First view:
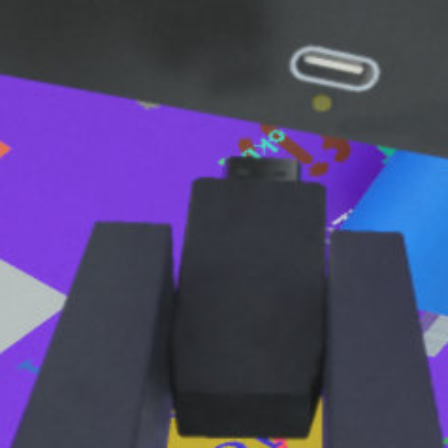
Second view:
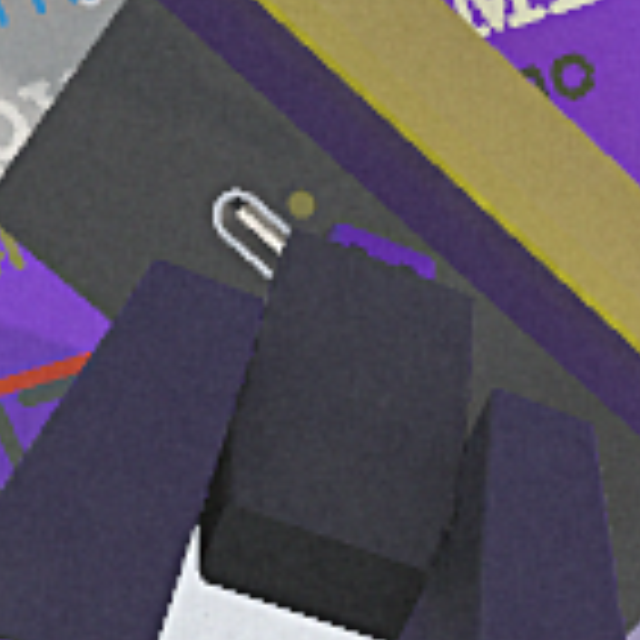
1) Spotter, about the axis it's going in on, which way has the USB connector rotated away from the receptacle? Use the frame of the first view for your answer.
Counterclockwise

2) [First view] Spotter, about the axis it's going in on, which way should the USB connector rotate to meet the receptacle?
Clockwise

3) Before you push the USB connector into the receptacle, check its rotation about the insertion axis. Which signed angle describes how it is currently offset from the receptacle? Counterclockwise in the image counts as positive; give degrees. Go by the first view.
+17°

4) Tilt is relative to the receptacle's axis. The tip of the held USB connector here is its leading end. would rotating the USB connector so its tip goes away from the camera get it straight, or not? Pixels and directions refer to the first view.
no

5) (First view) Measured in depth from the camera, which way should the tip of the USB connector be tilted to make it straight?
Toward the camera

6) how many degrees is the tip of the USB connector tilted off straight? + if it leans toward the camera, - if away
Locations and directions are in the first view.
-7°

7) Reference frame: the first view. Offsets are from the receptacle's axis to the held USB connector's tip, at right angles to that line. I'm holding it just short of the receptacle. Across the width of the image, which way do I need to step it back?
To the right.

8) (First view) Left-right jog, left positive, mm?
-10 mm

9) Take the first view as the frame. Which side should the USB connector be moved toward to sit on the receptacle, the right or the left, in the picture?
right

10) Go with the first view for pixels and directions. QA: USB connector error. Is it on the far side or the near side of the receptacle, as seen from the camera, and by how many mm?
Far side, 4 mm

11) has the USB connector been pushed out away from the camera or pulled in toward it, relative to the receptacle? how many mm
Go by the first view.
pushed out away from the camera, 4 mm

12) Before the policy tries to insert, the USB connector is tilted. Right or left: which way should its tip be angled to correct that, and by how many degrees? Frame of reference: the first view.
Left, 10 degrees

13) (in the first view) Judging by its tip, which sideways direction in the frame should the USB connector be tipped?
Left
